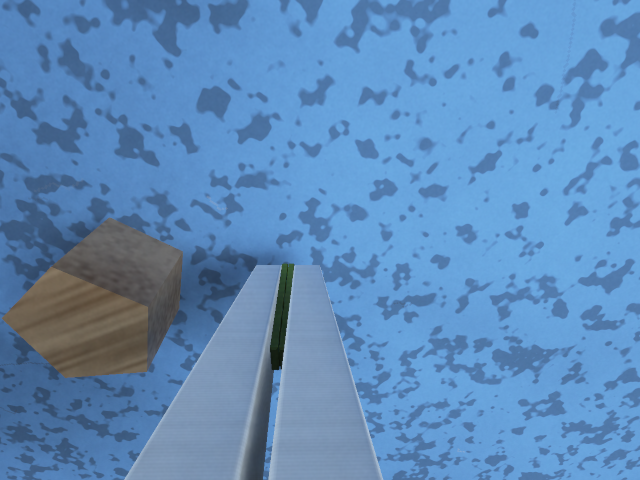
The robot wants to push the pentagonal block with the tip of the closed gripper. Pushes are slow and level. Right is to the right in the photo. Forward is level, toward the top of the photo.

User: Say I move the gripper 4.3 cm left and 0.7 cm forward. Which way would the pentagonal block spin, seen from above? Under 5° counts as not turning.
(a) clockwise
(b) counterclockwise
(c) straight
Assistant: b
